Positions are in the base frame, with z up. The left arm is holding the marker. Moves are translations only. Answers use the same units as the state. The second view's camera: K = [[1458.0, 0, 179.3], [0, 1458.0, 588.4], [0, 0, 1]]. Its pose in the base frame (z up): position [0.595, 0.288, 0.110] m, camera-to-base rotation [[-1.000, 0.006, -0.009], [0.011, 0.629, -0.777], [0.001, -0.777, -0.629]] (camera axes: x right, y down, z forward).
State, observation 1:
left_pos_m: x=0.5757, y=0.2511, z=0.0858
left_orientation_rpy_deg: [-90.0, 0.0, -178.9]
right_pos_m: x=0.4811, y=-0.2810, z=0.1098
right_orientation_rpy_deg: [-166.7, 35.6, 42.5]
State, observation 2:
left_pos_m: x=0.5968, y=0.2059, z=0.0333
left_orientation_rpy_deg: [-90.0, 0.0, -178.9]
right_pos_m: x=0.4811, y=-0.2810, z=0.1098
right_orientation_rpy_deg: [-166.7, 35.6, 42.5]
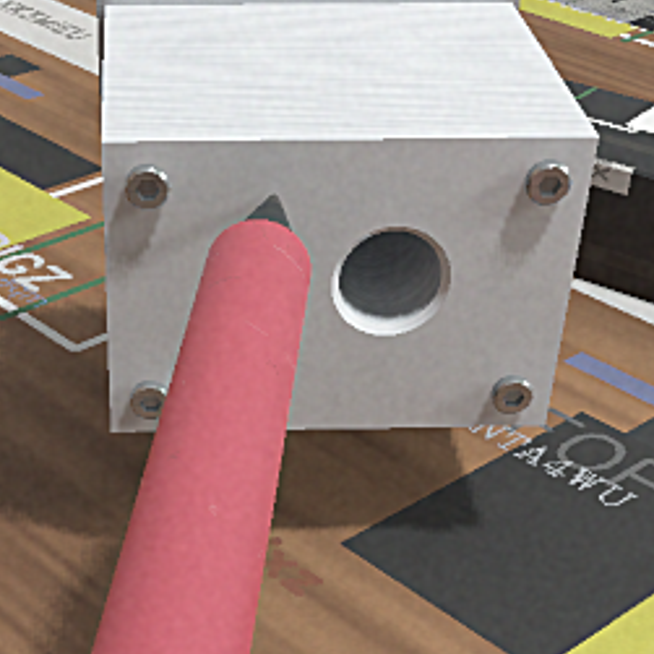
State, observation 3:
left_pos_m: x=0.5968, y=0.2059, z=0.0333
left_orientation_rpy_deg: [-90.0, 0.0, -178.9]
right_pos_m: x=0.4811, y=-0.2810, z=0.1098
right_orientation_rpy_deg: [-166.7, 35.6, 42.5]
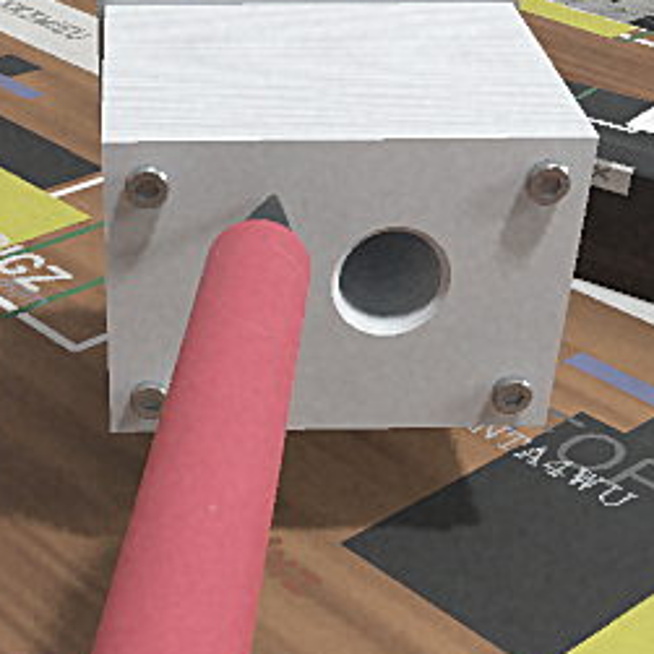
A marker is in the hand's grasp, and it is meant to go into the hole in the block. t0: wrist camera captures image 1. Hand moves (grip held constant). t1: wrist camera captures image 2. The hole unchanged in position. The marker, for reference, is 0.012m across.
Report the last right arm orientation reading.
[-166.7, 35.6, 42.5]
